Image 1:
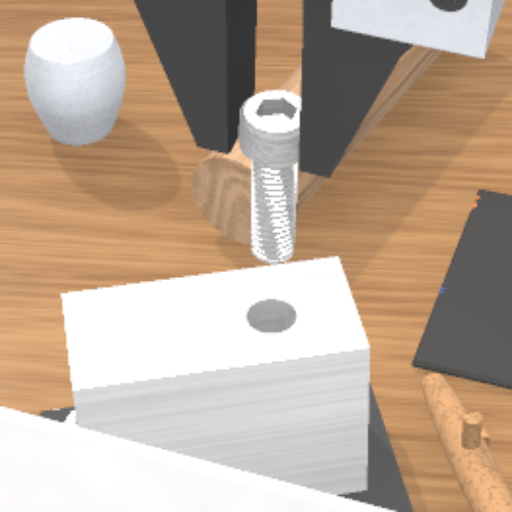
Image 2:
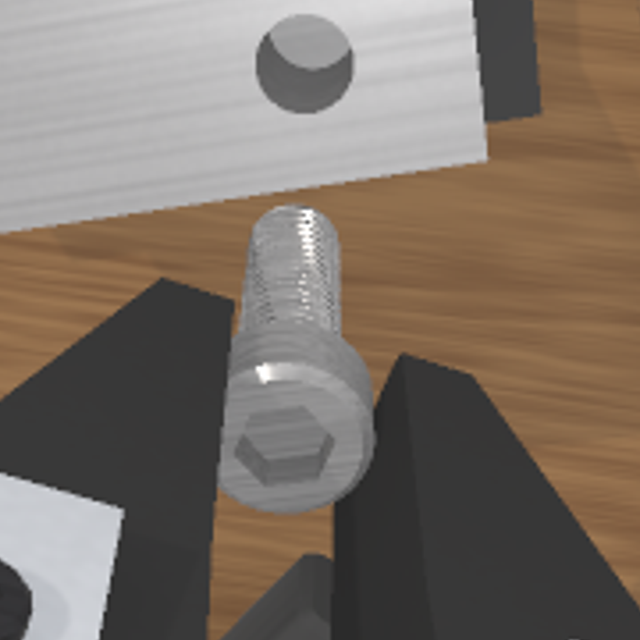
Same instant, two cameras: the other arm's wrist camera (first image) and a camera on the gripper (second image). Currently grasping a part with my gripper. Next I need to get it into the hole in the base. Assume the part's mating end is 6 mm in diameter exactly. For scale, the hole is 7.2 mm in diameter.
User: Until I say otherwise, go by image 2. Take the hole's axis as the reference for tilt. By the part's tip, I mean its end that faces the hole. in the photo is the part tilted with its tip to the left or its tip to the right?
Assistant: left

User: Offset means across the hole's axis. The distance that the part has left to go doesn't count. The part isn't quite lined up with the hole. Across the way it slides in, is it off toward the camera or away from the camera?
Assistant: away

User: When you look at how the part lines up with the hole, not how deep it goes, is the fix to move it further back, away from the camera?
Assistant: No

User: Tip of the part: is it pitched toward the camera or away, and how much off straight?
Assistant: Toward, 5°

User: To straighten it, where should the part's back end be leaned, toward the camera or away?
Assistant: It should be leaned toward the camera.

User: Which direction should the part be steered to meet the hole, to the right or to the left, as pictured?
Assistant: It should be steered to the left.

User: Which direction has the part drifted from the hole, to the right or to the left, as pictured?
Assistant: It has drifted to the right.
